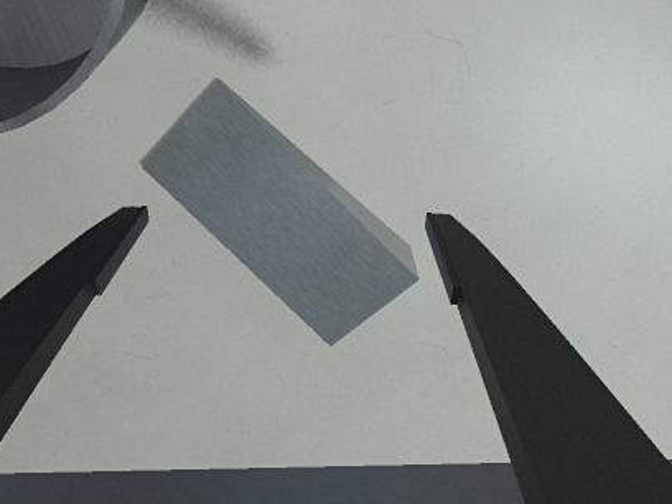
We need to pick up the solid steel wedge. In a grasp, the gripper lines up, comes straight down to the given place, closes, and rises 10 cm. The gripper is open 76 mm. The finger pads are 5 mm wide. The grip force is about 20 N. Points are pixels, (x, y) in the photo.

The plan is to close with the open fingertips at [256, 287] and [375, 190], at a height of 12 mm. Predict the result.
It's held firmly, and lifts cleanly.
